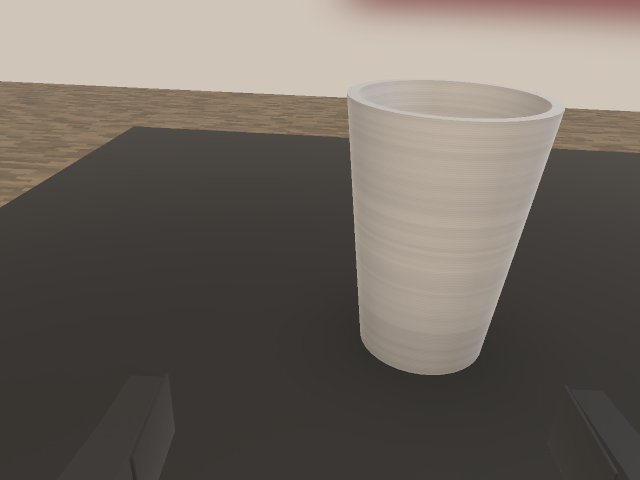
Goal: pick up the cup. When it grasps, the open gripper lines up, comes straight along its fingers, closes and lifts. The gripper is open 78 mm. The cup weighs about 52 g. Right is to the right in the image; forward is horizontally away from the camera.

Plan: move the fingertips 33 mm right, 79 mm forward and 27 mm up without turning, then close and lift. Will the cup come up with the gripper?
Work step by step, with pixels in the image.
Open fingertips: (331, 160) and (579, 168)
Their height above the table: 71 mm
Way in: clear.
The fingers overlap it by 24 mm from their tips.
Width at the pads: 59 mm
Once gripped, the pads press on it about 10° from head-on.
Weight: about 52 g
Center of mass: (433, 232)
The pads can hold that.
Answer: Yes
